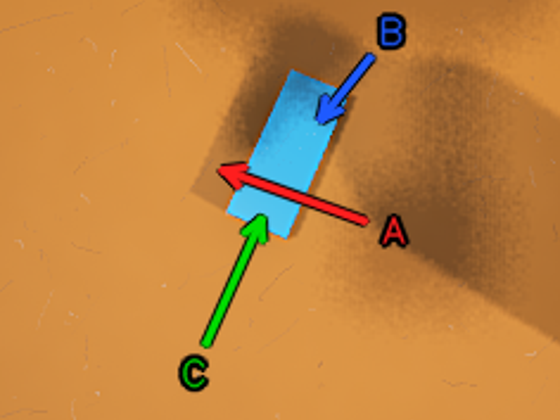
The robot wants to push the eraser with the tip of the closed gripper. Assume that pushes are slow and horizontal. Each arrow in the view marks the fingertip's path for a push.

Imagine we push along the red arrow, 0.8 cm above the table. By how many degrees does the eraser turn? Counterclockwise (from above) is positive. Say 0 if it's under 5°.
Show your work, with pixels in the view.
The push goes from [364, 221] to [223, 170].
In the view, it goes mostly left.
The center of mass is at [288, 154].
The push's line passes below the center of mass.
Pushing left, below the center of mass, turns it clockwise.
Answer: -59
